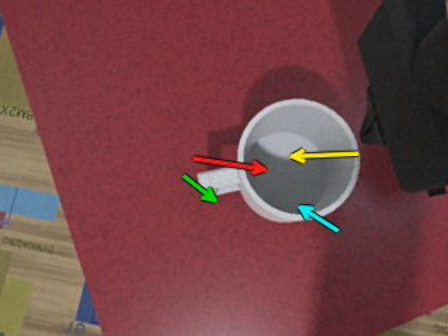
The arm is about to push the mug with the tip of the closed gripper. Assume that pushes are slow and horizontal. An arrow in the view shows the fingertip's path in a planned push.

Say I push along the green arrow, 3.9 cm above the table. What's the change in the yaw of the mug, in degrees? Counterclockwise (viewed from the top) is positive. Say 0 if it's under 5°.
19
